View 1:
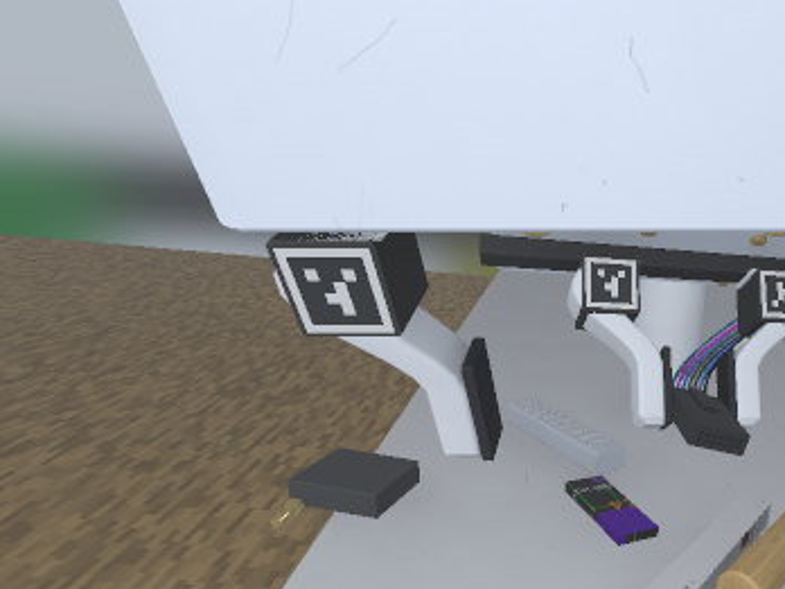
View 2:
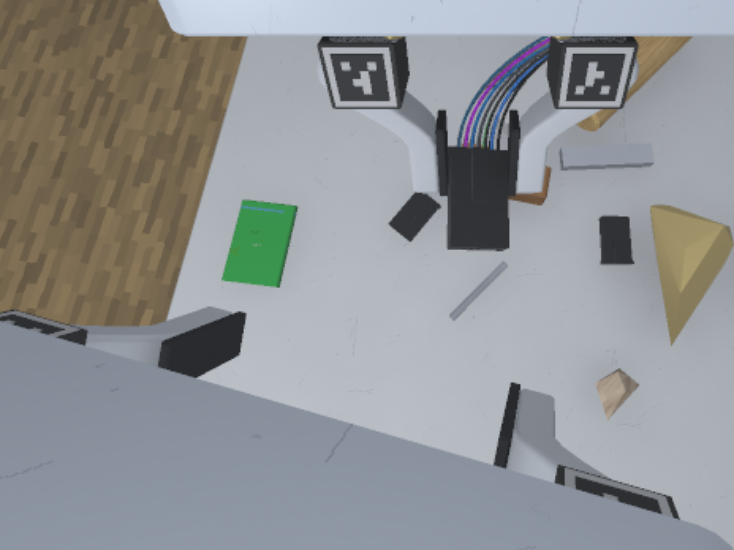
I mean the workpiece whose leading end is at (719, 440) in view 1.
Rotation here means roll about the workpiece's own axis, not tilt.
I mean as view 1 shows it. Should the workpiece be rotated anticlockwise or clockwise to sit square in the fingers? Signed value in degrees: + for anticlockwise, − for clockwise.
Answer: 12
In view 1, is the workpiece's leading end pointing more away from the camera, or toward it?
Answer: toward
